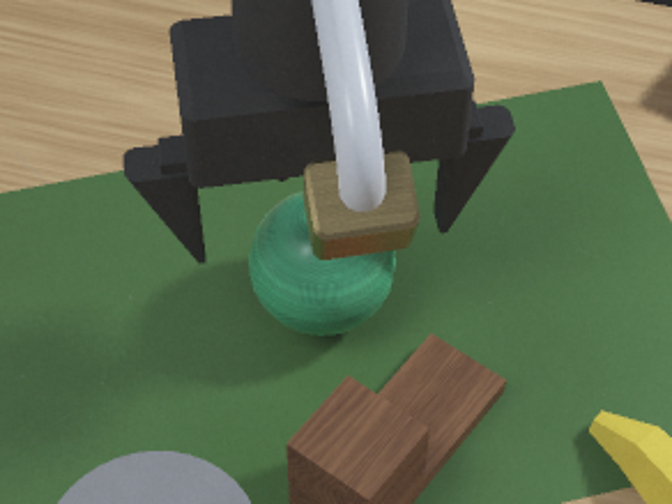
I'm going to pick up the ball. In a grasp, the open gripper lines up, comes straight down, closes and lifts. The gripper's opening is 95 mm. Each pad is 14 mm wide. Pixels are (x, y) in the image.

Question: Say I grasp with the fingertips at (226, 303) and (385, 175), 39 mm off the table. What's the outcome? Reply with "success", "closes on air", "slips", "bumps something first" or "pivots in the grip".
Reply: success
